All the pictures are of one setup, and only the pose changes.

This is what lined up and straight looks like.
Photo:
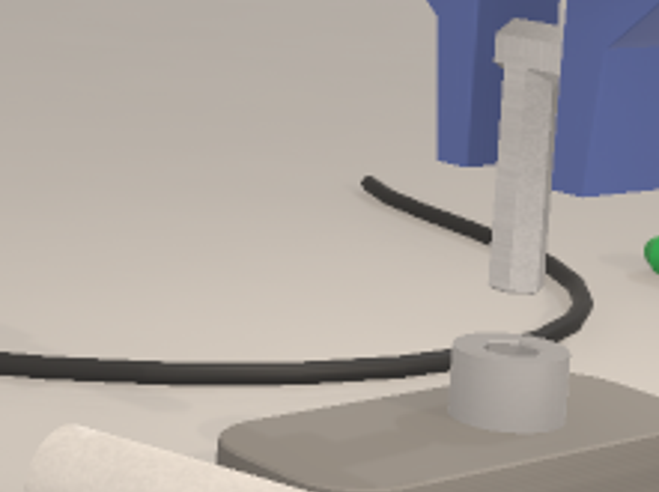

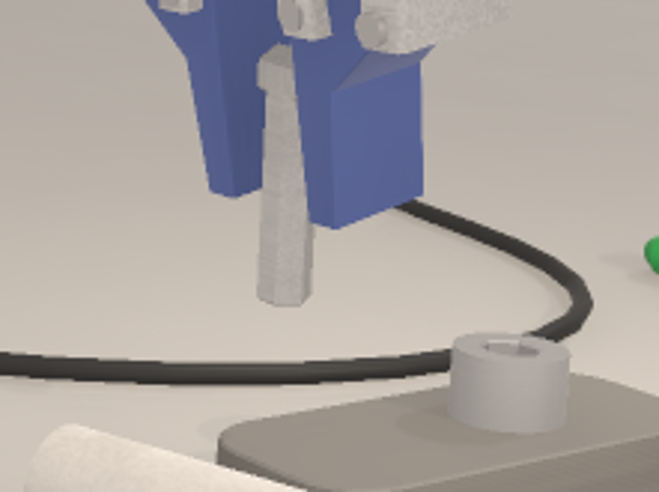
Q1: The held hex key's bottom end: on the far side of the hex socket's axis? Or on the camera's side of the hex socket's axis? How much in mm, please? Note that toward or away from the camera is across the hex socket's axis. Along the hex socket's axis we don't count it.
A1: 12 mm to the far side
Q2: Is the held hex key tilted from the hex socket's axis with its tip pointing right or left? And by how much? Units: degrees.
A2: 1° right
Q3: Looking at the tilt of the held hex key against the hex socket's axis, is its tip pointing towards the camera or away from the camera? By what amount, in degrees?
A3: 5° away
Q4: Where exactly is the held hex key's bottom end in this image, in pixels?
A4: (283, 299)
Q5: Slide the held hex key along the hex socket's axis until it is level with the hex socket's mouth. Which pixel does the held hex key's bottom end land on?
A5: (283, 306)

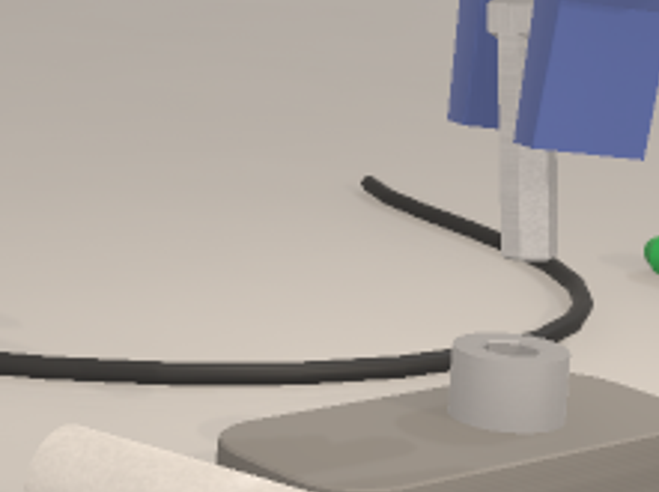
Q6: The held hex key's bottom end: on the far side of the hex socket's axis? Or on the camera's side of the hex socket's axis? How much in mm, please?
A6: 0 mm
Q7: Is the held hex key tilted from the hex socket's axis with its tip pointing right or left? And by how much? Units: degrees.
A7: 5° right
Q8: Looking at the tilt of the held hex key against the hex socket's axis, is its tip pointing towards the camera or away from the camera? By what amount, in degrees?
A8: 4° towards
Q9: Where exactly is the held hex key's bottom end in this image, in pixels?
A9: (529, 258)
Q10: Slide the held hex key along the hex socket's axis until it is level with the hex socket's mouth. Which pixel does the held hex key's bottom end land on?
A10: (522, 348)

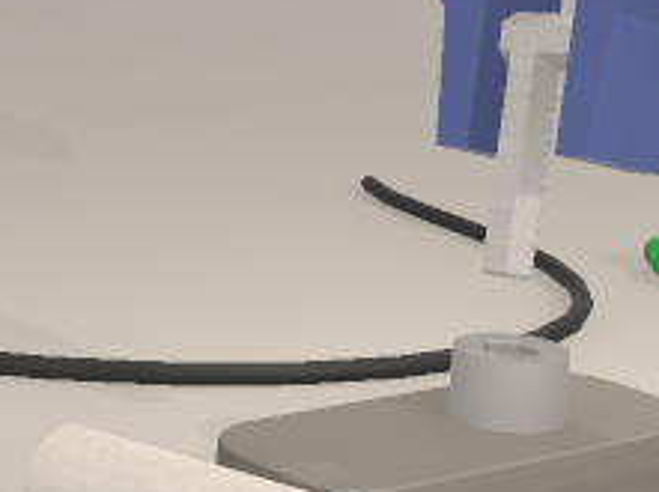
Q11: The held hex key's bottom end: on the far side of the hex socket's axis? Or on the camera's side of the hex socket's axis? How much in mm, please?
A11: 1 mm to the far side
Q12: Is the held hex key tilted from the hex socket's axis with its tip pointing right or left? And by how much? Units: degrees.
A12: 3° left
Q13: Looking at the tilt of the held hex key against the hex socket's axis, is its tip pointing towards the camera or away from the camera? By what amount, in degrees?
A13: 14° towards
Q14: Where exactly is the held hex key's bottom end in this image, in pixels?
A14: (506, 277)
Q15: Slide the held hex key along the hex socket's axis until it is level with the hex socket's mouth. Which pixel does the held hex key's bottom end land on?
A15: (500, 344)

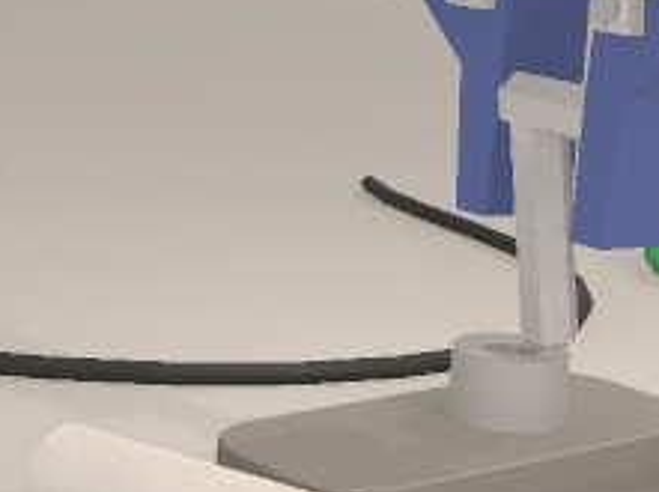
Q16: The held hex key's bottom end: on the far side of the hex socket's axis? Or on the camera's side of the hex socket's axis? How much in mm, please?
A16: 3 mm to the camera's side
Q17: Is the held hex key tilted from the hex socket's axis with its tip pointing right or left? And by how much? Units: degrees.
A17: 7° right
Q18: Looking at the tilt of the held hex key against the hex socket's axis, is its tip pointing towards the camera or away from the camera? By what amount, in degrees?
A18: 7° away
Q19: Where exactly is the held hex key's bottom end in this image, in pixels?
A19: (550, 339)
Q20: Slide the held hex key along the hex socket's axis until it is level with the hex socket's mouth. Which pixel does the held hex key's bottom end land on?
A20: (548, 356)

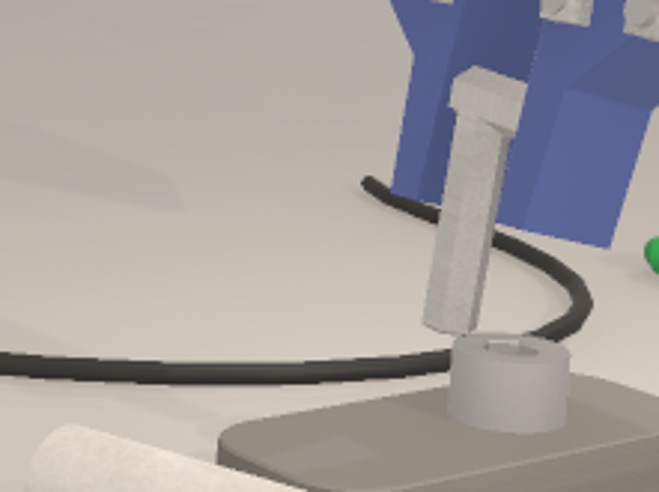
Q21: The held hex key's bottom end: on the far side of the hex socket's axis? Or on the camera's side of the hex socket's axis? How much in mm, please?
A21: 5 mm to the far side
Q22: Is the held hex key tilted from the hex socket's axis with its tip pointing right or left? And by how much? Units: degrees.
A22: 6° left
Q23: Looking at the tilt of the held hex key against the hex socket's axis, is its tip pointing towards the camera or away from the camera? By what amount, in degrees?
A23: 1° away
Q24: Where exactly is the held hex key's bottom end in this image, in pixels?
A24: (448, 328)
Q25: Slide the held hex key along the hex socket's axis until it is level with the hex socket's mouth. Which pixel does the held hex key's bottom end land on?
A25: (448, 331)

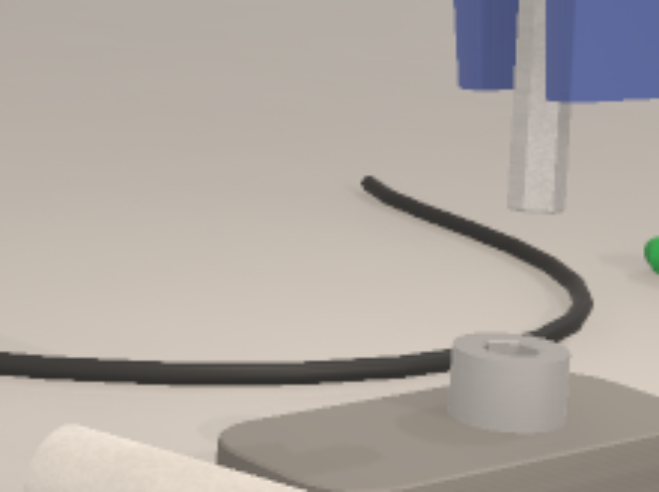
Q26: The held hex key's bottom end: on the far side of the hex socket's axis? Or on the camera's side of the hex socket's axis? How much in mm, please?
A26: 1 mm to the far side
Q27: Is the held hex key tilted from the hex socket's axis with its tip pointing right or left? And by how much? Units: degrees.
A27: 1° right
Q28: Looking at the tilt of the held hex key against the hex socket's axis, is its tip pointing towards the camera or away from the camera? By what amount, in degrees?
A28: 7° towards
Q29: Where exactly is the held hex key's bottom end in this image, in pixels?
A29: (535, 211)
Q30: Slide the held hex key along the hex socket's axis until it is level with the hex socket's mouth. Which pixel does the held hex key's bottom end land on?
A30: (525, 347)

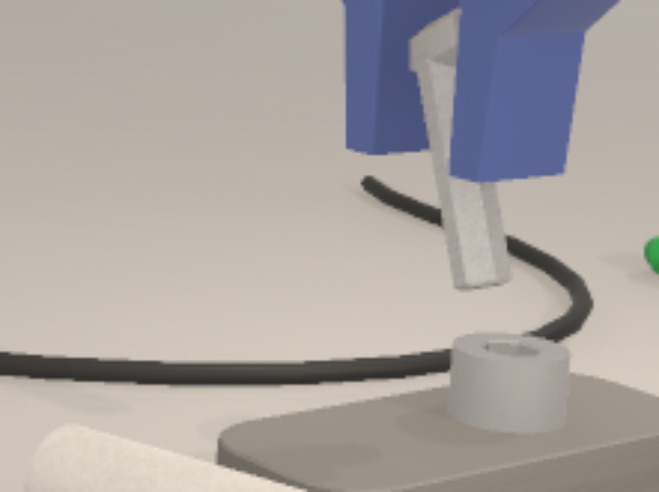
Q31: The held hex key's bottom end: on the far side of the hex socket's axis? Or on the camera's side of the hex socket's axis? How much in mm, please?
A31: 7 mm to the camera's side
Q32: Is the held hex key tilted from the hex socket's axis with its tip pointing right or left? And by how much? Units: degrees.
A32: 14° right
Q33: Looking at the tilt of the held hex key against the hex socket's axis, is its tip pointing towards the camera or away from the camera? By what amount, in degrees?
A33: 17° towards
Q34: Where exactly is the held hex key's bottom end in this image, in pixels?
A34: (483, 286)
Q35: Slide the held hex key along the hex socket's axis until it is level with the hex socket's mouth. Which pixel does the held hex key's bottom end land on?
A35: (478, 357)
